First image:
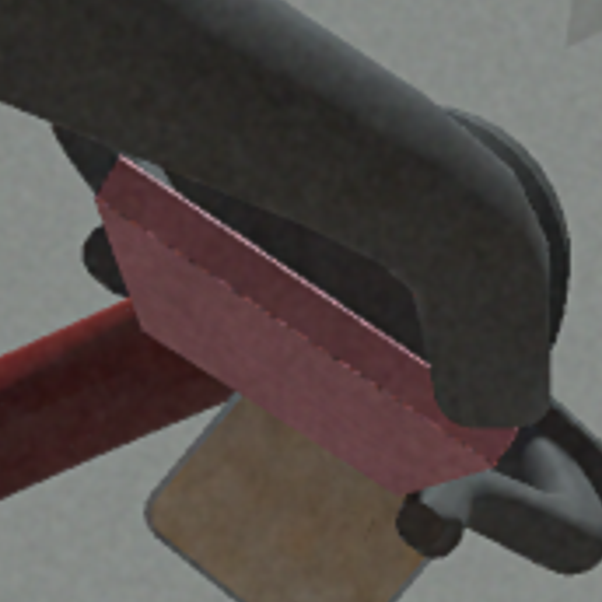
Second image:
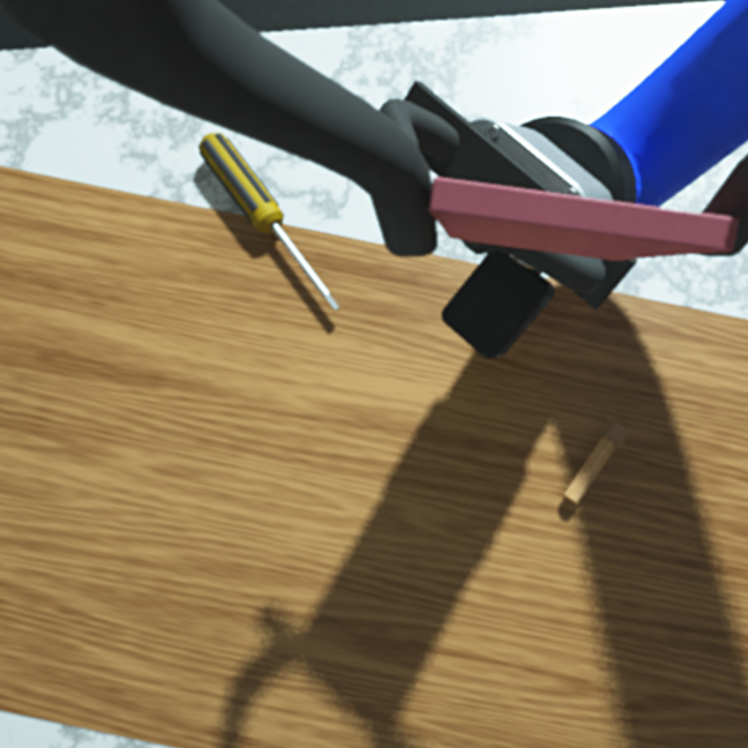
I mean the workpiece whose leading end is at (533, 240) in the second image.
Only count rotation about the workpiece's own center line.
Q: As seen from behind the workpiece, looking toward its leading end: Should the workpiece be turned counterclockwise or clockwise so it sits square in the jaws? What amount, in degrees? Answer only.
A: counterclockwise, 7.5°
